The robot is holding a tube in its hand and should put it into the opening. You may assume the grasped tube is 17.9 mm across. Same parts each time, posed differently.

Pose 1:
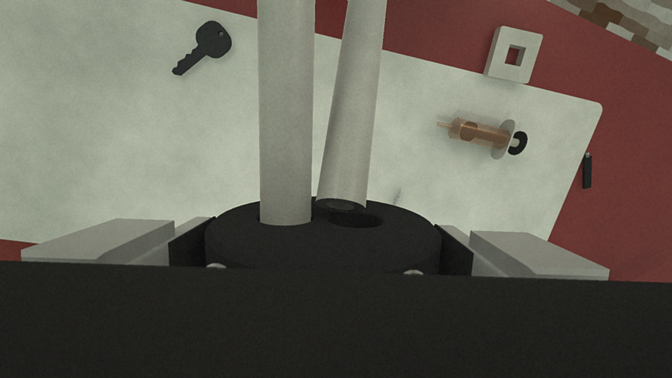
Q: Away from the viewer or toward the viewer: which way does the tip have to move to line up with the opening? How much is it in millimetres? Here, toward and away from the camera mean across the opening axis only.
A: Away, 0.3 mm
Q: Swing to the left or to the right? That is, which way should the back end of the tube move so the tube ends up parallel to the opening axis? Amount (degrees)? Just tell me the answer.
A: Left, 4°
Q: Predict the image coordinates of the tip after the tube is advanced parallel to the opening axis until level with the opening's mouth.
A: [339, 218]
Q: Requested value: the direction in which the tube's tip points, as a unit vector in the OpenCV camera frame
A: [-0.13, 0.94, -0.31]

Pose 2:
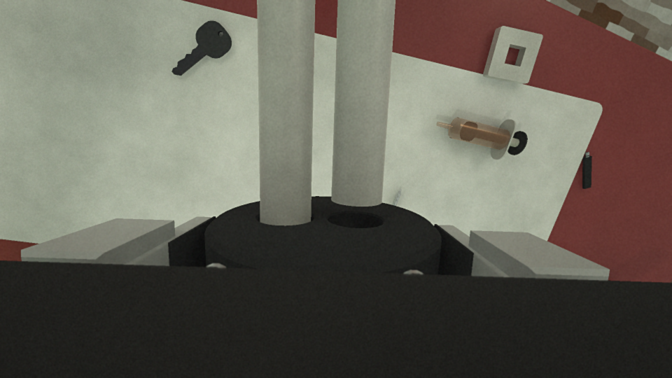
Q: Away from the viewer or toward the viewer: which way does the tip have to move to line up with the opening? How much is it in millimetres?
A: 0.0 mm
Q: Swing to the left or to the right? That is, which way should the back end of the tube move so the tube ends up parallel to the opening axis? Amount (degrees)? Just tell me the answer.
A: 0°
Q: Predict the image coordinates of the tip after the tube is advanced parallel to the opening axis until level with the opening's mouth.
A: [355, 218]
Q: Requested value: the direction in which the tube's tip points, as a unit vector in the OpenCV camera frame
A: [-0.04, 0.98, 0.18]

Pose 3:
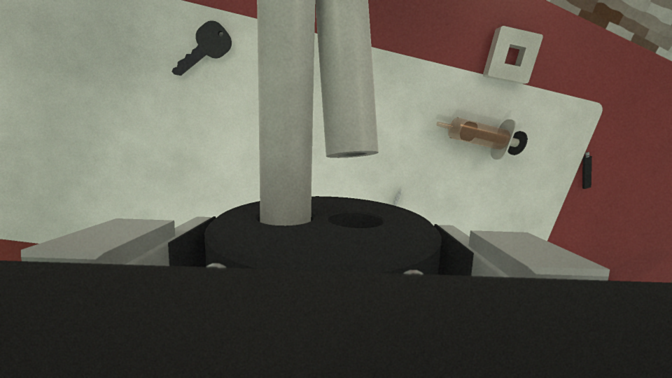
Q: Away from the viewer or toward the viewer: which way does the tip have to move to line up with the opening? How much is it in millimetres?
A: Away, 1.0 mm
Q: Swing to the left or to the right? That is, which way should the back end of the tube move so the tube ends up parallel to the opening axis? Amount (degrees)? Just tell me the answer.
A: Right, 7°
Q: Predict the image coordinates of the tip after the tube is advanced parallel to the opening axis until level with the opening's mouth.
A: [349, 219]
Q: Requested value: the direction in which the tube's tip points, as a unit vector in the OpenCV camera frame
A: [0.07, 1.00, 0.01]

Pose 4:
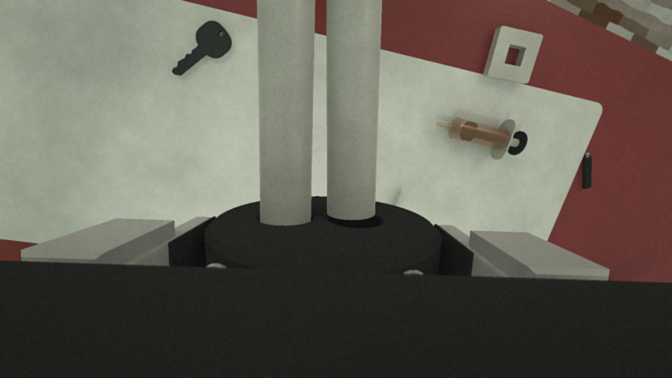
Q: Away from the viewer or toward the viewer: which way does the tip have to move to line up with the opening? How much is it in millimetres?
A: Toward, 4.0 mm
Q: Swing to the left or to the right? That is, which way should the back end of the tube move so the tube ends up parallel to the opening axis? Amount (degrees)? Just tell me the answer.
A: Right, 2°
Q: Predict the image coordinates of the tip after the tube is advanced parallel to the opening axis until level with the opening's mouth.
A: [350, 215]
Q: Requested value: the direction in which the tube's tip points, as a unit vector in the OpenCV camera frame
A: [0.00, 0.98, 0.19]

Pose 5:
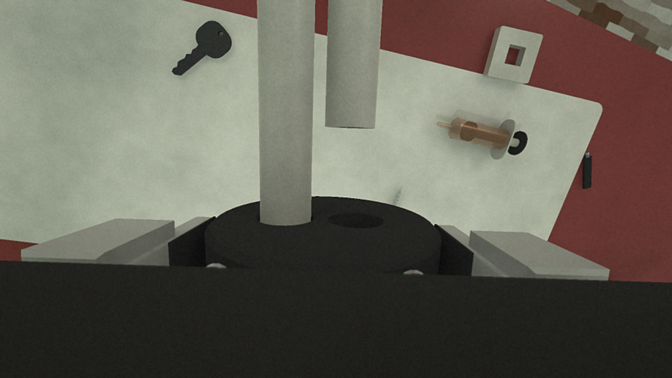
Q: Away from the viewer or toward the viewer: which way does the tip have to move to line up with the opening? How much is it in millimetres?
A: Toward, 5.4 mm
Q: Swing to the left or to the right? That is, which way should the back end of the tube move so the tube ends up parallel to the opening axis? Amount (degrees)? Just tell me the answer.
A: 0°
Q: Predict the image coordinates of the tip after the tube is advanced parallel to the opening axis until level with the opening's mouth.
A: [346, 214]
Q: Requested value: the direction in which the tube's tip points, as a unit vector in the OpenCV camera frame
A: [-0.04, 0.98, 0.18]

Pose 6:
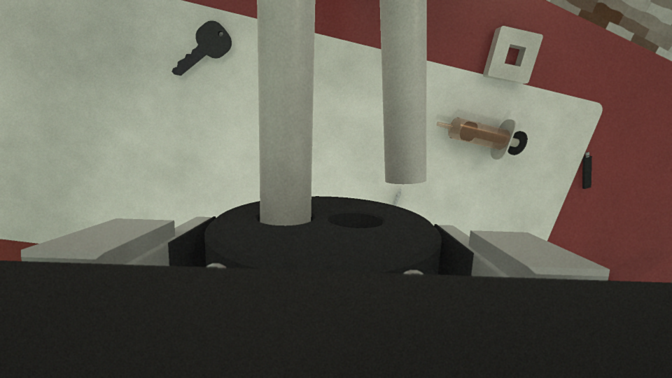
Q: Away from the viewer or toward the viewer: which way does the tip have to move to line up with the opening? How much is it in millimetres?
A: Toward, 29.7 mm
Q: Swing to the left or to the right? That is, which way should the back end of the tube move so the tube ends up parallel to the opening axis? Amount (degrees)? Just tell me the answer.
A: Right, 5°
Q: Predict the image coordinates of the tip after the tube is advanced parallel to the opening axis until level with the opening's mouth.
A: [403, 204]
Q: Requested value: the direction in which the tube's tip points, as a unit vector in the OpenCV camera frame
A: [0.06, 0.98, 0.19]

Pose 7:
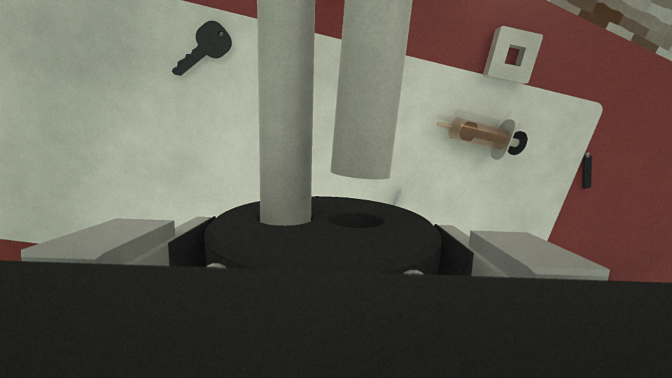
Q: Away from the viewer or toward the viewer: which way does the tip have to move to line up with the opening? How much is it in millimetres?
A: Away, 13.0 mm
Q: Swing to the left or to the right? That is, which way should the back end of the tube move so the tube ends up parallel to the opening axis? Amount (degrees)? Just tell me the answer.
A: Left, 3°
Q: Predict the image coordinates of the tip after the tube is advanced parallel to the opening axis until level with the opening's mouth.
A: [357, 230]
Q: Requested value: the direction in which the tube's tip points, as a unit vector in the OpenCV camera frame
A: [-0.09, 0.98, 0.20]
